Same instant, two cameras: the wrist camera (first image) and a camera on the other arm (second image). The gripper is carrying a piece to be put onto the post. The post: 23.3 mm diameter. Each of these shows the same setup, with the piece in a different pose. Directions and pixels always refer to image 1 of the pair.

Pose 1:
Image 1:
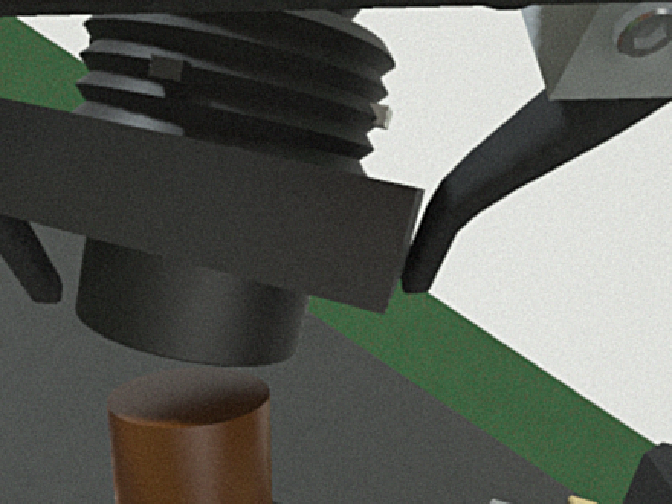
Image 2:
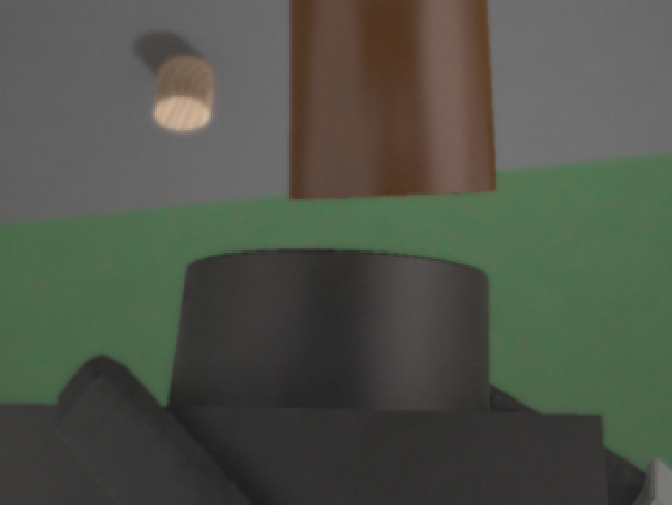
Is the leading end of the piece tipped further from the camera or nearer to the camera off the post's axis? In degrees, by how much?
1.7 deg further
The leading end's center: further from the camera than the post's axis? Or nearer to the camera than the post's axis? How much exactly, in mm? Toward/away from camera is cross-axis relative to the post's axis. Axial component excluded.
7 mm further
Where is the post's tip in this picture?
(189, 393)
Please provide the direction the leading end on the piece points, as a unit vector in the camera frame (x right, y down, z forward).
[-0.21, 0.95, 0.23]
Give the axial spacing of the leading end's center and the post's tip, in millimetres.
8

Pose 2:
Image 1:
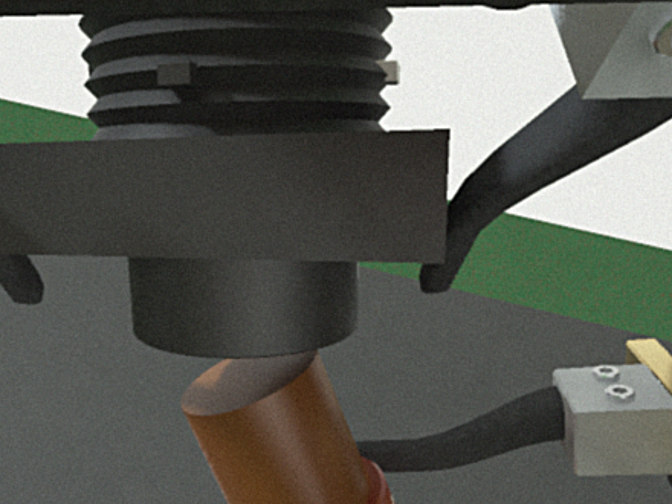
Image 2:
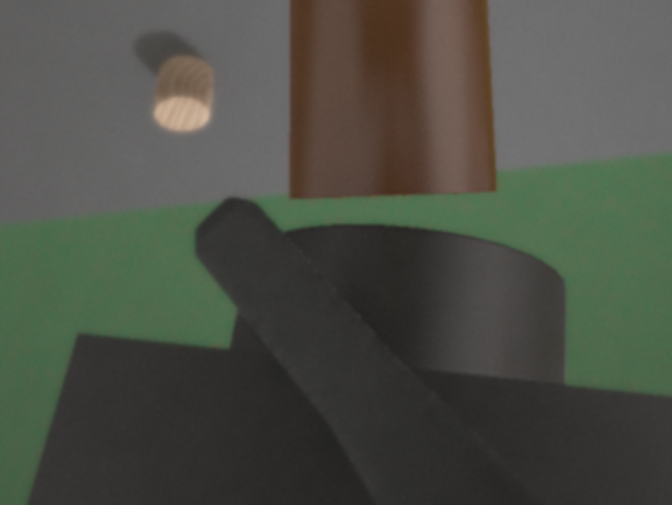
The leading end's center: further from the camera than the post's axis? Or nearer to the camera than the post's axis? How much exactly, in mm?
2 mm nearer
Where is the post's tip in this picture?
(248, 373)
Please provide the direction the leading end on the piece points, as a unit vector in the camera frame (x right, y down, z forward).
[0.02, 0.97, 0.24]
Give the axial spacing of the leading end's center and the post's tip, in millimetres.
8

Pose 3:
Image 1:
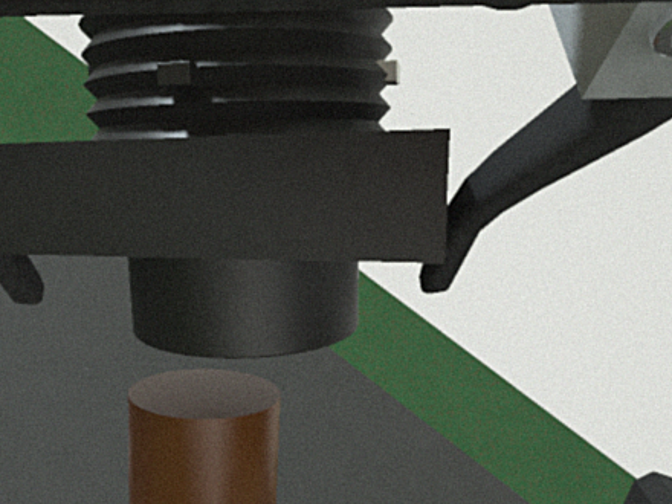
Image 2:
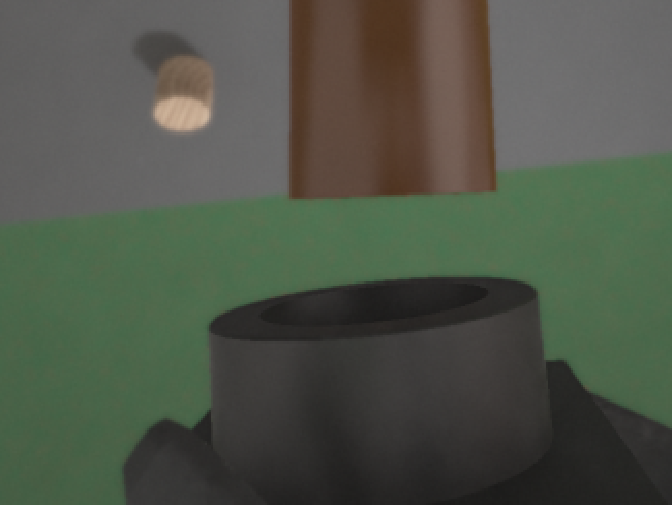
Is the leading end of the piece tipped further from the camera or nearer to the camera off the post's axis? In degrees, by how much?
2.1 deg further
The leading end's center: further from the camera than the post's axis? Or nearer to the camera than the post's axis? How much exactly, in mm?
0 mm
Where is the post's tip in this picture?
(205, 391)
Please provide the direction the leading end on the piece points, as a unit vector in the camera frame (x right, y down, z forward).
[0.02, 0.97, 0.24]
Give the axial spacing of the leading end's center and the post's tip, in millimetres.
11
